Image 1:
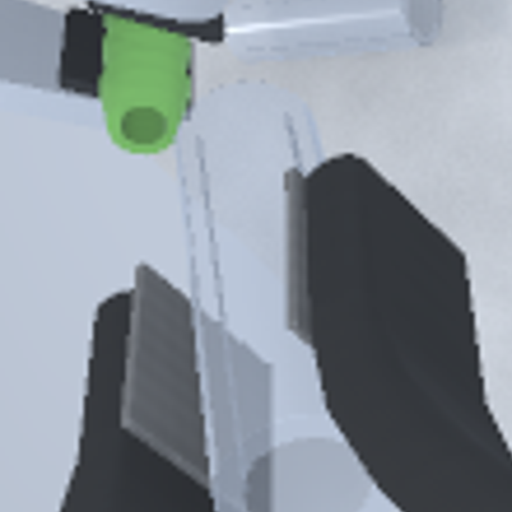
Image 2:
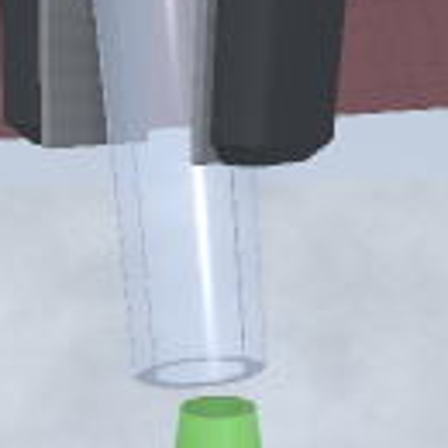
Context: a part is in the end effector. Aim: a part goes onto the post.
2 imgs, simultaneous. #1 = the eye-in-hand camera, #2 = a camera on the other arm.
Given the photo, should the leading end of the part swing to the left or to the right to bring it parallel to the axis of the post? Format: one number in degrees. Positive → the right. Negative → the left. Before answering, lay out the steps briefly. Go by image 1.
Leading end at x=246, y=140
30 mm back along its center line: x=283, y=344
If it were straight, that would be at x=259, y=360
The difference has a component of 23.2 px to the right
At about 12.0 px/mm, that's 23.2 / 12.0 = 1.9 mm
Its tail end leans asin(1.9 / 30) = 4° that way, so its leading end points to the left
So: +4

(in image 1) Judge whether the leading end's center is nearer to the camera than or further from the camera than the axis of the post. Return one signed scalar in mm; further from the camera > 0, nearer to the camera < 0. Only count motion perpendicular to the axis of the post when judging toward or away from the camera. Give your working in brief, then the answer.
Image 1: leading end at x=246, y=140, post at x=143, y=125
Image 2: leading end at x=200, y=371, post at x=218, y=406
Let g be the gap along the axis, d the offset away from image 1's camera, and s the offset to the right in image 1
s ≈ 10.1 mm
In image 1 it looks 1.3 mm out along the axis: 0.6 g + 0.8 d - 0.04 s = 1.3
In image 2 it looks 3.8 mm out along the axis: 0.95 g + 0.1 d + 0.29 s = 3.8
Solving: g = 0.8 mm, d = 1.6 mm
So: +1.6

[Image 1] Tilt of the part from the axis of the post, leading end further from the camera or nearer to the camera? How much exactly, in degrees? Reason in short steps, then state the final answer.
Leading end at x=246, y=140
30 mm back along its center line: x=283, y=344
If it were straight, that would be at x=259, y=360
The difference has a component of 14.2 px nearer to the camera
At about 8.69 px/mm, that's 14.2 / 8.69 = 1.6 mm
Its tail end leans asin(1.6 / 30) = 3° that way, so its leading end points further from the camera
So: Further, 3°
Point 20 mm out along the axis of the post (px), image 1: x=139, y=261
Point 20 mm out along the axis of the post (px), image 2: x=217, y=193
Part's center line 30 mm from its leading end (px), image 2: x=175, y=69
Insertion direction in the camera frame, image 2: [0.01, 0.94, 0.35]
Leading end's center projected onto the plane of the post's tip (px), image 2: x=200, y=377
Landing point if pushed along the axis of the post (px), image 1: x=246, y=136
